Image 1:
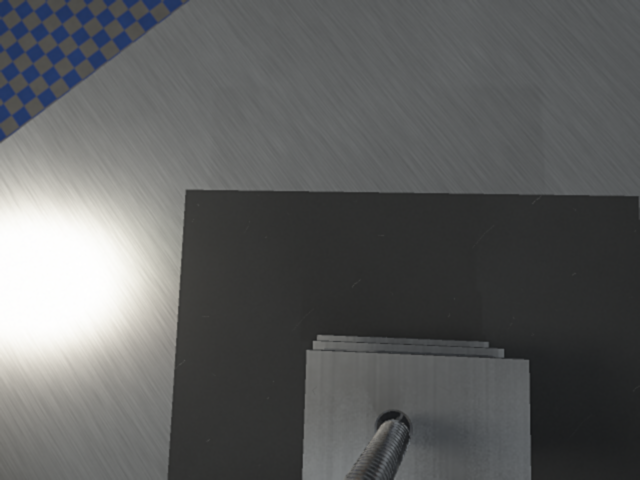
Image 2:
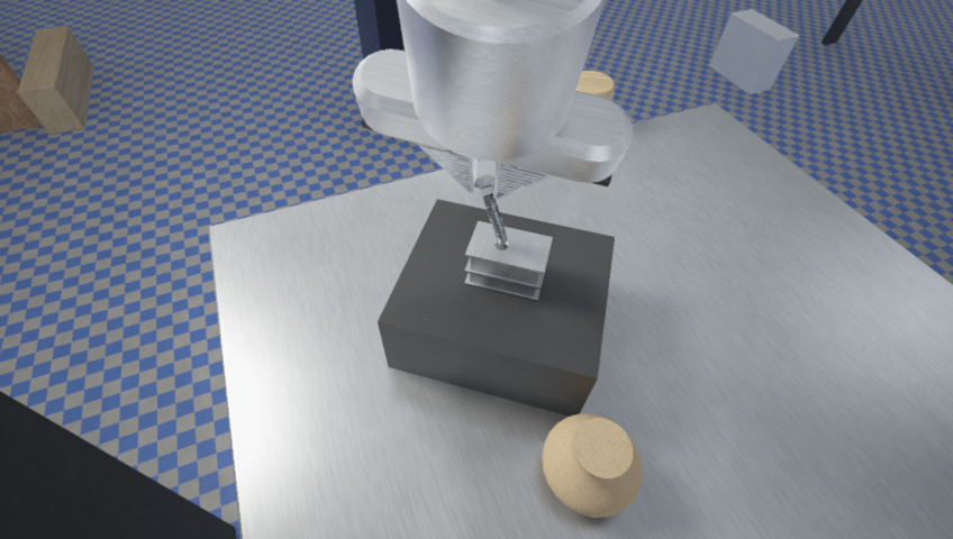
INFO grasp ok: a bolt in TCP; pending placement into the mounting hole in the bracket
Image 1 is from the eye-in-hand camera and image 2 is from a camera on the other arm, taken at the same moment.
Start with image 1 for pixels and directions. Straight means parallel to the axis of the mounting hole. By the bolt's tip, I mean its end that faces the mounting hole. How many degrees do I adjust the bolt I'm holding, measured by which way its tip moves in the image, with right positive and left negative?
-16°
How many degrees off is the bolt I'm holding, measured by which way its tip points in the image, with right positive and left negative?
16°
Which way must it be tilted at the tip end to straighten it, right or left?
left
